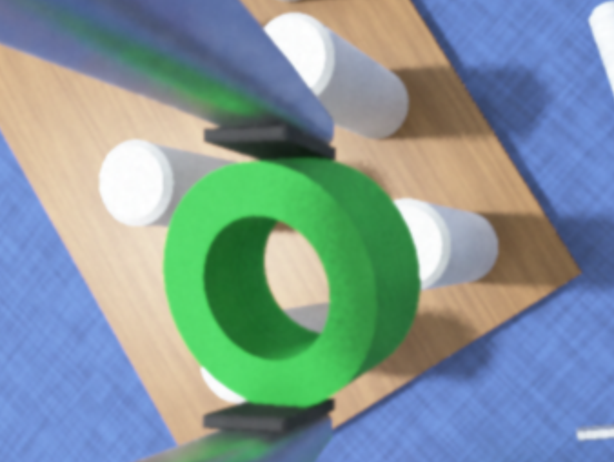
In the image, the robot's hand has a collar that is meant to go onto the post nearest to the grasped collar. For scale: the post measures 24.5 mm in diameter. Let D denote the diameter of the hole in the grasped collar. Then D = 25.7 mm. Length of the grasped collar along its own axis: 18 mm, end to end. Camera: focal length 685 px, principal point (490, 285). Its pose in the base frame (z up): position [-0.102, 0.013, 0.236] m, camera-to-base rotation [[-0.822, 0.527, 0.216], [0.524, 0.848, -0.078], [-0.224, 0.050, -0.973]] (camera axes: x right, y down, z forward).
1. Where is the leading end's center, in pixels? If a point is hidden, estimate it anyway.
(320, 270)
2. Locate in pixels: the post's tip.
(403, 245)
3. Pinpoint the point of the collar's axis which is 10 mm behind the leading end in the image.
(290, 280)
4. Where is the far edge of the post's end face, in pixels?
(366, 246)
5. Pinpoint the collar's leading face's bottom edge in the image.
(333, 375)
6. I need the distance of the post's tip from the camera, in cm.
18.0 cm
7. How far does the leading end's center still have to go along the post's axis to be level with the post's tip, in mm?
45.3 mm
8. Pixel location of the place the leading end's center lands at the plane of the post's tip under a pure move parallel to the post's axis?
(401, 265)
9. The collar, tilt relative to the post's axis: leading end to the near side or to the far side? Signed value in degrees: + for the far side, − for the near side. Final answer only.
-6.2
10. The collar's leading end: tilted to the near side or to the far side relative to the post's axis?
near side
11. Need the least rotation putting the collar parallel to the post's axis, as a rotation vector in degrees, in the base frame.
[5, -10, 0]
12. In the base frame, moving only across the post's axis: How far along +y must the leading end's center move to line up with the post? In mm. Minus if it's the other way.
-4.0
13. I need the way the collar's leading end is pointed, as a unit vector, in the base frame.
[-0.17, -0.08, -0.98]
